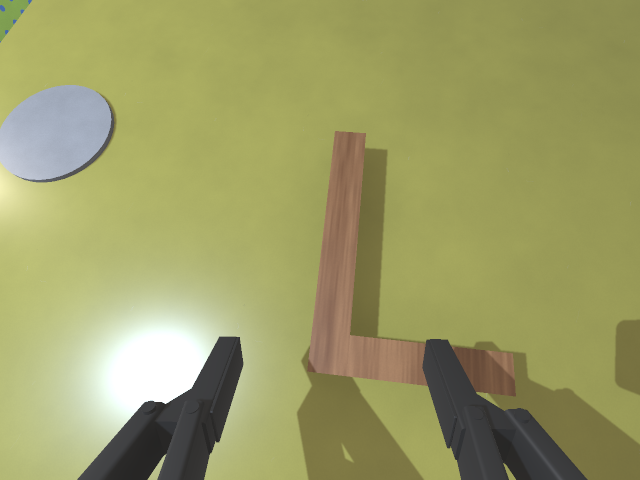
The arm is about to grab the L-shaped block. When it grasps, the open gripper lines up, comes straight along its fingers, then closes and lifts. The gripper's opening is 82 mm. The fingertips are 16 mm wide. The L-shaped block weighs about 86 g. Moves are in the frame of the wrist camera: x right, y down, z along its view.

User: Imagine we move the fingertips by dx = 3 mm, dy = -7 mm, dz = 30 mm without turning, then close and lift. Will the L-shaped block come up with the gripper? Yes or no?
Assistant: No

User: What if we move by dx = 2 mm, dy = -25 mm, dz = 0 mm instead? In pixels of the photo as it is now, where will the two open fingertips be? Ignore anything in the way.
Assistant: (247, 296) and (429, 298)

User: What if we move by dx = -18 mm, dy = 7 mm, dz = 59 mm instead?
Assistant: (234, 332) and (366, 334)

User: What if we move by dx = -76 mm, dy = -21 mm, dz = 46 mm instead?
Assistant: (130, 290) and (269, 291)

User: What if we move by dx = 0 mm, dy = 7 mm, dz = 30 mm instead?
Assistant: (254, 346) and (407, 348)

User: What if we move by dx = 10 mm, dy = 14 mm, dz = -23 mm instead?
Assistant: (254, 405) and (469, 409)

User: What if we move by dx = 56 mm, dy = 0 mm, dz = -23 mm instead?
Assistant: (372, 369) and (589, 373)

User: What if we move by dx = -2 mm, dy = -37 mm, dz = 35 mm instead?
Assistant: (251, 264) and (400, 265)

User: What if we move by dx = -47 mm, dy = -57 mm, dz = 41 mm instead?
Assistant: (176, 228) and (319, 229)
